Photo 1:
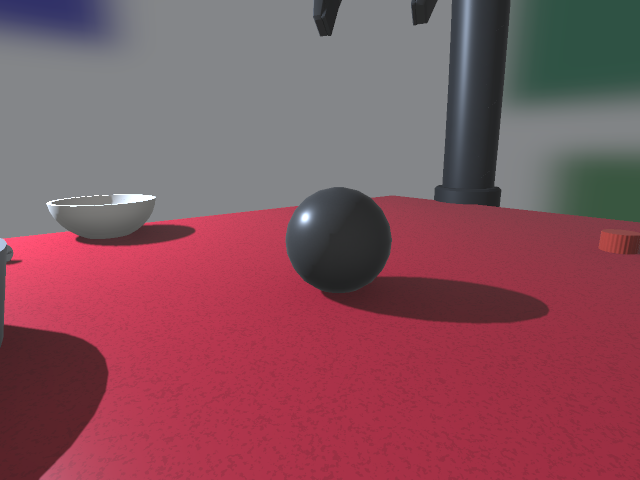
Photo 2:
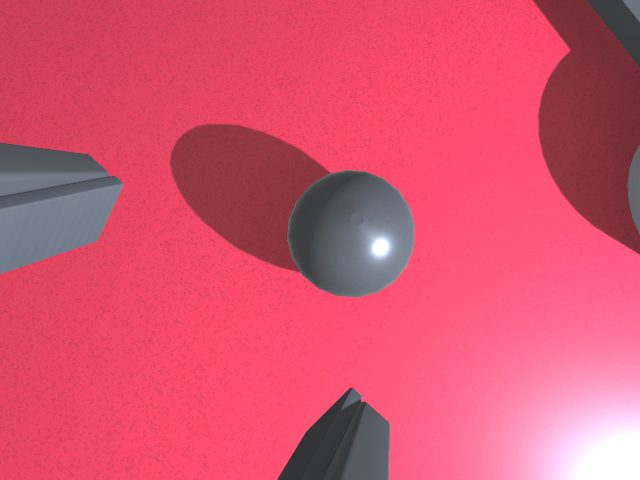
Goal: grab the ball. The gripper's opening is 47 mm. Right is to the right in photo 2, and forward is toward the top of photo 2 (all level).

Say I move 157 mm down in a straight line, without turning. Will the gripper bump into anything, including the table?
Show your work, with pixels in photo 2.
Path of the gripper's tip: (216, 307) to (281, 322)
Height above the table: 139 mm to -18 mm
After 136 mm, a finger hits the table at (231, 293).
Answer: Yes.
